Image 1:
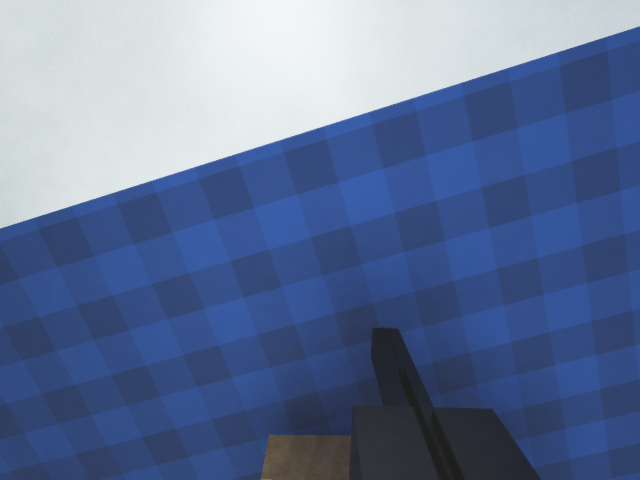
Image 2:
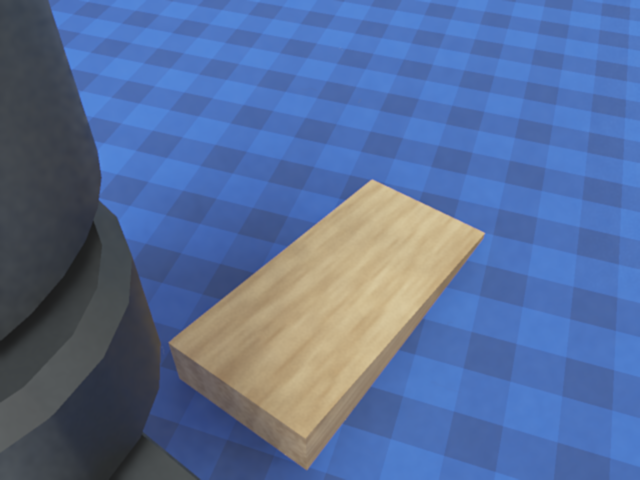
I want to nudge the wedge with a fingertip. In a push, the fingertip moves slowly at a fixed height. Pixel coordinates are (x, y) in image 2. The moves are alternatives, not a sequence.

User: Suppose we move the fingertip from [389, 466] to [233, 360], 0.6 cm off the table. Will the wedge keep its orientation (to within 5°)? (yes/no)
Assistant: no

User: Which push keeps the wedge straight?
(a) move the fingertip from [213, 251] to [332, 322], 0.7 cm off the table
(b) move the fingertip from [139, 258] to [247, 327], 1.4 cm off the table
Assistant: (a)

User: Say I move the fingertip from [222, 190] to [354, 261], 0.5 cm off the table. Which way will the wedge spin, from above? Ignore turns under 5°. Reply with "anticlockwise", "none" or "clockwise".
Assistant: clockwise

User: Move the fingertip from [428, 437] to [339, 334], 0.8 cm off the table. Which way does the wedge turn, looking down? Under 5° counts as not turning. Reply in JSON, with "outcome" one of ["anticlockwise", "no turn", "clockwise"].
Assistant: {"outcome": "no turn"}

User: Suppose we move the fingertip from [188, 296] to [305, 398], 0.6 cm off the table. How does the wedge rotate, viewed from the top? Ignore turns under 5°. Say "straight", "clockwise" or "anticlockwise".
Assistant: anticlockwise

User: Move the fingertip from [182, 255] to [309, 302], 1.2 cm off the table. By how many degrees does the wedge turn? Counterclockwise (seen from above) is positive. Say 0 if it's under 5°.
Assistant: 0

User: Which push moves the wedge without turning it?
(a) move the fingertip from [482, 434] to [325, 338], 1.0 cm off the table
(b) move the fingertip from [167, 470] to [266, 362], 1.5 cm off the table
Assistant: (b)
